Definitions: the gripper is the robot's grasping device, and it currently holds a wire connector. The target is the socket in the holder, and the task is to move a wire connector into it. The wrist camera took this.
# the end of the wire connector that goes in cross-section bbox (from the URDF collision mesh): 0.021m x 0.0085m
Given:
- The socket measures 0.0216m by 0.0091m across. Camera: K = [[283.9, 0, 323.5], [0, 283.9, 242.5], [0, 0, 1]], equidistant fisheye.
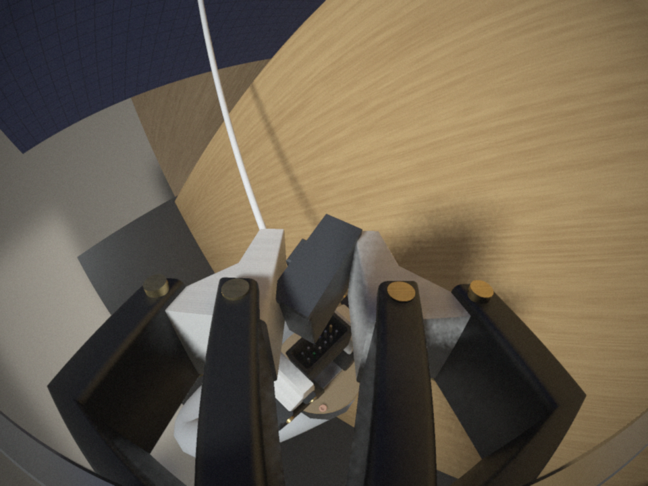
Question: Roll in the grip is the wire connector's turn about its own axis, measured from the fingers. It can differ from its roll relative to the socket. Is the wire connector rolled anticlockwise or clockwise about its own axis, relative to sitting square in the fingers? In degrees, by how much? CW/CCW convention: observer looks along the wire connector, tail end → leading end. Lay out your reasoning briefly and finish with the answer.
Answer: Across its leading end, its midline runs from (307, 298) to (334, 312)
Square in the fingers, that would run from (305, 305) to (336, 305)
So it's rolled about 29° clockwise
Answer: clockwise, 29°

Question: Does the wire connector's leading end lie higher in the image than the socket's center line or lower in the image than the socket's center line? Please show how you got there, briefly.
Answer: Leading end at (320, 305), socket at (319, 341)
Gap along the axis ≈ 29.4 mm
Pushed straight in, it lands at (322, 333)
Its miss has a component of 7.7 px toward the top of the picture
Scale that way ≈ 2.59 px/mm
Offset = 7.7 / 2.59 = 3.0 mm
Answer: higher

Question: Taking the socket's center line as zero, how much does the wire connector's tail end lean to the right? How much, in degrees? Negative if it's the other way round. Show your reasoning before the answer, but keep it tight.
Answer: Leading end at (320, 305)
20 mm back along its center line: (318, 270)
If it were straight, that would be at (319, 271)
The difference has a component of 0.6 px to the left
At about 4.71 px/mm, that's 0.6 / 4.71 = 0.1 mm
Its tail end leans asin(0.1 / 20) = 0° that way
Answer: 0

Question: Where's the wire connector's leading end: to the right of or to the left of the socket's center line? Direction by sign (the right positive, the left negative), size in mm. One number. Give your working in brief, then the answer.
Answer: Leading end at (320, 305), socket at (319, 341)
Gap along the axis ≈ 29.4 mm
Pushed straight in, it lands at (322, 333)
Its miss has a component of 2.4 px to the right
Scale that way ≈ 2.73 px/mm
Offset = 2.4 / 2.73 = 0.9 mm
Answer: 0.9

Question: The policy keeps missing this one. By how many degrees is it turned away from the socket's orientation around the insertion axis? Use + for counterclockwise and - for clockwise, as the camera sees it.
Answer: 14°

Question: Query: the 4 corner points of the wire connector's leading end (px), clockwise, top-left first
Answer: (326, 269), (352, 282), (314, 344), (287, 329)

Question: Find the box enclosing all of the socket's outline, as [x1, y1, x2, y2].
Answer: [289, 313, 348, 370]

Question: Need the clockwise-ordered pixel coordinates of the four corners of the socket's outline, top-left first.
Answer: (289, 352), (331, 313), (348, 329), (307, 370)

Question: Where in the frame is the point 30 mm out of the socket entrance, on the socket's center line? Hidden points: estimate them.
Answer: (317, 314)

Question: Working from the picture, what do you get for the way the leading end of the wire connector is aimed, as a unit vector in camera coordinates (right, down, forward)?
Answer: [0.01, 0.56, 0.83]

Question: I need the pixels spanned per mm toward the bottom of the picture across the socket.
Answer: 2.6
